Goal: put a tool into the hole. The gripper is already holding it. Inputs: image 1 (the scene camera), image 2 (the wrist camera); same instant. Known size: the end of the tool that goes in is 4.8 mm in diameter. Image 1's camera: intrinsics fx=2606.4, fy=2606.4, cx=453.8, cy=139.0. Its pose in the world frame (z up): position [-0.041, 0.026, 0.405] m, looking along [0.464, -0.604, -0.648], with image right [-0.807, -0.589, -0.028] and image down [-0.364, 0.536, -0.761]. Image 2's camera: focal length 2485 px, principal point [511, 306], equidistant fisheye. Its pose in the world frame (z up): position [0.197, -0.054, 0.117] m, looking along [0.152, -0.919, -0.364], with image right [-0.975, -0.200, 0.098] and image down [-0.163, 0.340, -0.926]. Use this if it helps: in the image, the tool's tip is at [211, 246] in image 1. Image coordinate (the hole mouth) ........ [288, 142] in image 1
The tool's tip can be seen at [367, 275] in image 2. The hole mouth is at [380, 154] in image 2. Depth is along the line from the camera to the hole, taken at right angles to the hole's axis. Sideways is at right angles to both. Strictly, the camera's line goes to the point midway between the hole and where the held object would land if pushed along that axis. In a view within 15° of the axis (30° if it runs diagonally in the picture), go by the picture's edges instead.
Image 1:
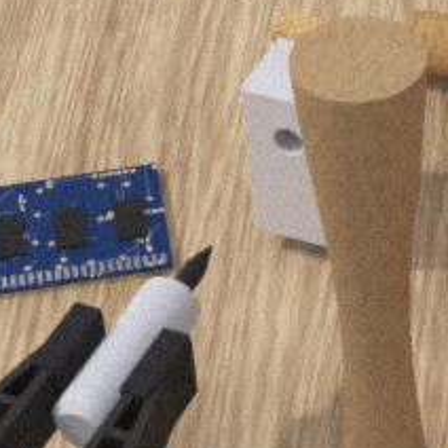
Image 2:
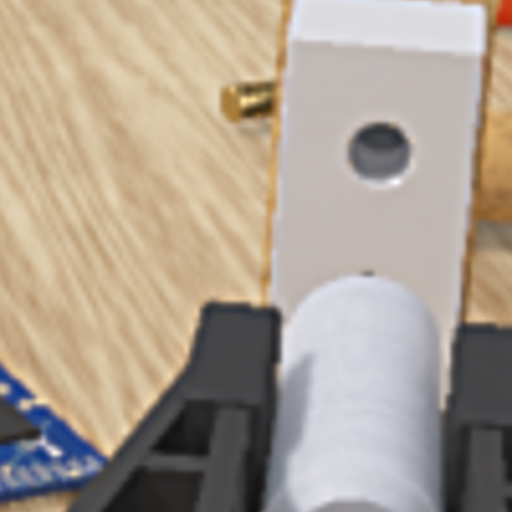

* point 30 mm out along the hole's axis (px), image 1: [226, 228]
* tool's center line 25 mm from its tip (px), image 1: [155, 324]
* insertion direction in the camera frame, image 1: [0.39, -0.60, 0.69]
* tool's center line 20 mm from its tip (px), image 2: [362, 357]
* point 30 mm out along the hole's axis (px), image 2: [372, 252]
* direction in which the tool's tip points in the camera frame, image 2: [-0.03, -0.36, 0.93]
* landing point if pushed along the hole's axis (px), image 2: [377, 152]
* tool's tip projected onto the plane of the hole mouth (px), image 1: [287, 141]
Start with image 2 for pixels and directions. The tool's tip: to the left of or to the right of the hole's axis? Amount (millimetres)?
0.3 mm left
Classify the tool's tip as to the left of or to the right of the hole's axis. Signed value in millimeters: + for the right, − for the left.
-0.3
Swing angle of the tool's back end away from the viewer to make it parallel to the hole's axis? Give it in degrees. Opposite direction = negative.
0.4
